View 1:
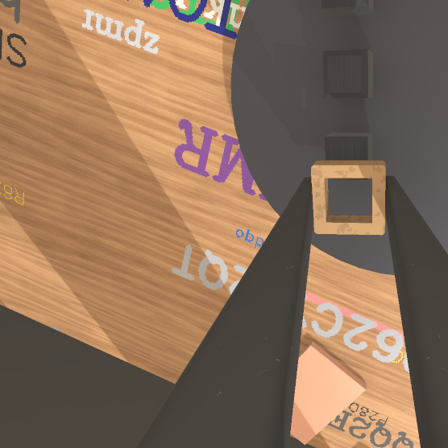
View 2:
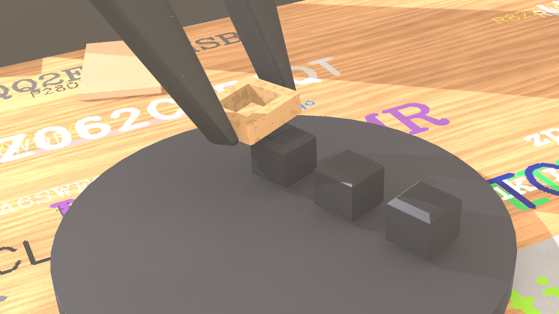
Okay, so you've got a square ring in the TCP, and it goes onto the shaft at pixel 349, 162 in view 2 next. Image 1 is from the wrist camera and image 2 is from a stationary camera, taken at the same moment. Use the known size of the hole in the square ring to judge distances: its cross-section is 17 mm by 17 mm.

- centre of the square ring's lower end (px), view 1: (350, 194)
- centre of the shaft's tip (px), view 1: (344, 74)
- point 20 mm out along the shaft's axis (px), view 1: (331, 70)
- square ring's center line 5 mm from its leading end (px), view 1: (349, 198)
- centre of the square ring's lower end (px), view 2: (251, 118)
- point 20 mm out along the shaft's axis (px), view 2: (349, 109)
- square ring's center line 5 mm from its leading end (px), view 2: (249, 106)
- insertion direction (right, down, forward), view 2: [0.04, 0.85, 0.52]
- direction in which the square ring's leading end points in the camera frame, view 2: [0.15, 0.83, 0.54]
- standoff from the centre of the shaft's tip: 2 mm
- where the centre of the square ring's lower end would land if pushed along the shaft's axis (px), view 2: (252, 123)
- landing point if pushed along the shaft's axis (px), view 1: (351, 193)
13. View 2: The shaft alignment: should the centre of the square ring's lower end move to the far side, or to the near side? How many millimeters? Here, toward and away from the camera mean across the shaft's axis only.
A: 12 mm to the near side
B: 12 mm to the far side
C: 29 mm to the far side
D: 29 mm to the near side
D
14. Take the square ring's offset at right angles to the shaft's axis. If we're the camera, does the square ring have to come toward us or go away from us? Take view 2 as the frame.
toward us
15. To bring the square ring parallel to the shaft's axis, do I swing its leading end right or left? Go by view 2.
left
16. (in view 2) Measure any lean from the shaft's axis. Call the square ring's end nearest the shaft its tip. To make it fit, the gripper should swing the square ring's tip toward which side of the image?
Left
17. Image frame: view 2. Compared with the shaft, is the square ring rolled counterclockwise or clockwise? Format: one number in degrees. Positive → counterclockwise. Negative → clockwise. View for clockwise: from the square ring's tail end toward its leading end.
0
